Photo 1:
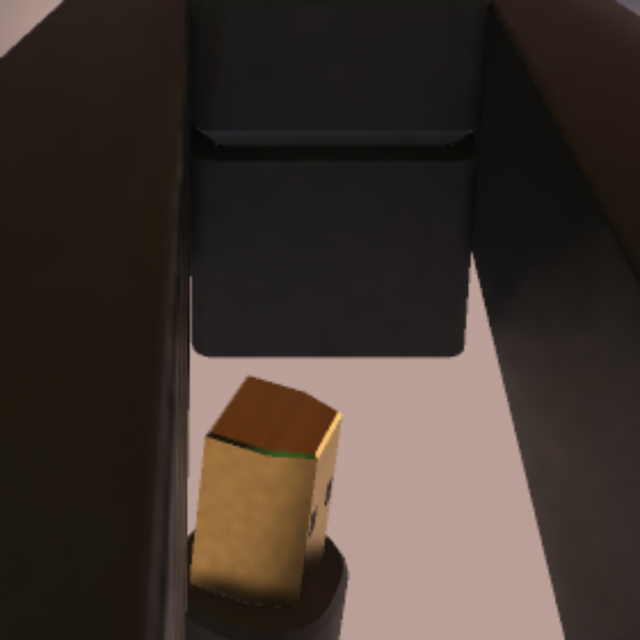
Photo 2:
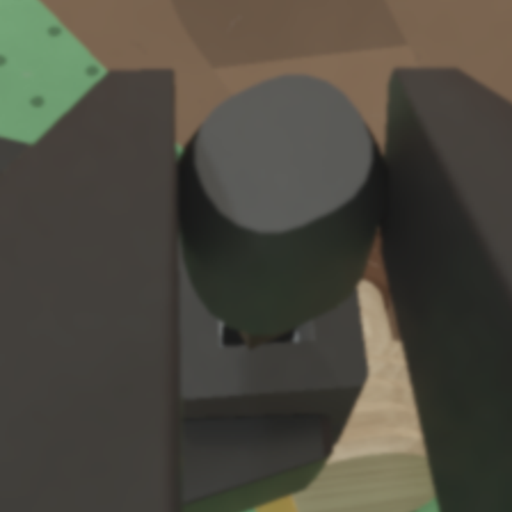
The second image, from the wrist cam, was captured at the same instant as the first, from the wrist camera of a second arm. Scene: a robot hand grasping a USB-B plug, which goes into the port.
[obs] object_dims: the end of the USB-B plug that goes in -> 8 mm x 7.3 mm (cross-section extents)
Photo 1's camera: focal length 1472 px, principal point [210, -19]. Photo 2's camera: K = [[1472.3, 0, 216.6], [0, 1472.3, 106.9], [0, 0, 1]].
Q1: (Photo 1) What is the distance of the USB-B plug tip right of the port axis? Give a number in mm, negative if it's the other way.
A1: -2

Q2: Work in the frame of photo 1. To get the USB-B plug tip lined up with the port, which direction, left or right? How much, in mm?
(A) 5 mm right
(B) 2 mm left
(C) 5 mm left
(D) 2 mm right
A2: D

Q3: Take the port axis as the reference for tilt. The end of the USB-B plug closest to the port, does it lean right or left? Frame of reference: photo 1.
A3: It leans right.

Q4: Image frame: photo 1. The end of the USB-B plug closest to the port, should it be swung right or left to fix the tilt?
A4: It should be swung left.

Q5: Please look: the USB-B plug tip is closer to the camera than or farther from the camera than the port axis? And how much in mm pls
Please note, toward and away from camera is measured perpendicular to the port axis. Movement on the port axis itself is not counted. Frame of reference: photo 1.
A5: 0 mm

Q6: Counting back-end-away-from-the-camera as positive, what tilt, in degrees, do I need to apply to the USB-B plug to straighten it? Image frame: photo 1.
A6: 4 degrees

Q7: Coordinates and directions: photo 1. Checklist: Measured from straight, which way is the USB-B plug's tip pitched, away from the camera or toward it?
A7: The tip is pitched 4° away from the camera.

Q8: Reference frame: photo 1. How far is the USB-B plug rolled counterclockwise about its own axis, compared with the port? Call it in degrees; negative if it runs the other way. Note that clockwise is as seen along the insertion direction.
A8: 21

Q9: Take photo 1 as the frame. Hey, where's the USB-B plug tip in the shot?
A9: [278, 417]

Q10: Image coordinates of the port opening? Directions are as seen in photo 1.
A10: [319, 278]

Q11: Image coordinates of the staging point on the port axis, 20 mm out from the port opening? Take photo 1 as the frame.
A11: [312, 528]

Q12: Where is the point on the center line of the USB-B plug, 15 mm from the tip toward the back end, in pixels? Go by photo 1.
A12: [255, 603]

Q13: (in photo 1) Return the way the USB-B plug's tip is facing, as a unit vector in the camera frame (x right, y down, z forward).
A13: [0.09, -0.95, -0.30]

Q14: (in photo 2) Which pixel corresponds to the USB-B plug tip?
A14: [273, 289]

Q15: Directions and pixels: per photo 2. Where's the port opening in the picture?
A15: [264, 302]

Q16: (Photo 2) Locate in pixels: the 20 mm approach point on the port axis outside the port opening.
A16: [281, 216]

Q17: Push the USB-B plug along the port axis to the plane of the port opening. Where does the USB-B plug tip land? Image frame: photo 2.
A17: [264, 329]

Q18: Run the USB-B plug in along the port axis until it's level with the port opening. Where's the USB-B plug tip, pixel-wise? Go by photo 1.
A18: [281, 280]
